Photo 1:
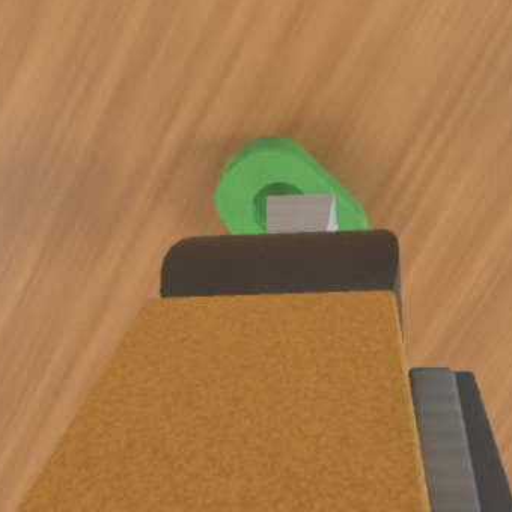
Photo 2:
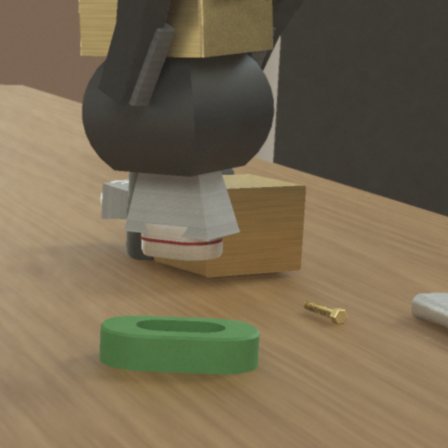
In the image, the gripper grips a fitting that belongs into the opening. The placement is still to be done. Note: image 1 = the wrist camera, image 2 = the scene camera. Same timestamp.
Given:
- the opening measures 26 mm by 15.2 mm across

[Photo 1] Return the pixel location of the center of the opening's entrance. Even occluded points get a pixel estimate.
(294, 222)
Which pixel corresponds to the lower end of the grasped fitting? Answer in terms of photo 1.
(306, 248)
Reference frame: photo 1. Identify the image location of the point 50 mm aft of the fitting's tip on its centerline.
(285, 407)
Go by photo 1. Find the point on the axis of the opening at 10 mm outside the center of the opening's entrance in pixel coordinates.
(294, 241)
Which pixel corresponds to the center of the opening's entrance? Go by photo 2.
(180, 326)
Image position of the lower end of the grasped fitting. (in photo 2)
(181, 254)
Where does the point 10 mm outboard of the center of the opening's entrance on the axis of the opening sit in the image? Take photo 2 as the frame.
(182, 292)
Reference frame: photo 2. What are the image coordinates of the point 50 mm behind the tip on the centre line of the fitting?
(177, 79)
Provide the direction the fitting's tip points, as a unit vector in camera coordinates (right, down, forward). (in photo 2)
[0.04, 0.97, 0.23]
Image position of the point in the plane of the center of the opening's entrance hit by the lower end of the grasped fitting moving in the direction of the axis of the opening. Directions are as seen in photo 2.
(178, 322)
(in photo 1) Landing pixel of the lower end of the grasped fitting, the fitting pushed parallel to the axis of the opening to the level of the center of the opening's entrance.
(306, 209)
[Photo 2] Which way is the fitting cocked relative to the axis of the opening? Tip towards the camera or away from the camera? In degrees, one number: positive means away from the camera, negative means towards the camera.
+1
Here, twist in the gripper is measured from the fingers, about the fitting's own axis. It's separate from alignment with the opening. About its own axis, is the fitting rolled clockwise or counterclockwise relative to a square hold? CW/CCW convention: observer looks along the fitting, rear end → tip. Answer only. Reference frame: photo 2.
Counterclockwise
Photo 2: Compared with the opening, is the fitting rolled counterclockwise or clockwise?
Clockwise
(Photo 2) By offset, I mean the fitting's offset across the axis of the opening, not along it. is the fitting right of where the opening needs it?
no
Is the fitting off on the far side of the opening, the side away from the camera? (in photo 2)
Yes
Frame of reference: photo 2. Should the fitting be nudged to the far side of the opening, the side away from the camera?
No
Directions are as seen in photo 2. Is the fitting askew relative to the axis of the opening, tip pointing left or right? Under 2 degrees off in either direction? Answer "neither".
Right
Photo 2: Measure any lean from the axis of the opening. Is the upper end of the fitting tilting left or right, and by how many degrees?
Left, 4 degrees
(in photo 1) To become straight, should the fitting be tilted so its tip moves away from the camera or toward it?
It should be tilted so its tip moves toward the camera.
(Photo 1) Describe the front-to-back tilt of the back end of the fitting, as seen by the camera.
Leaning toward the camera
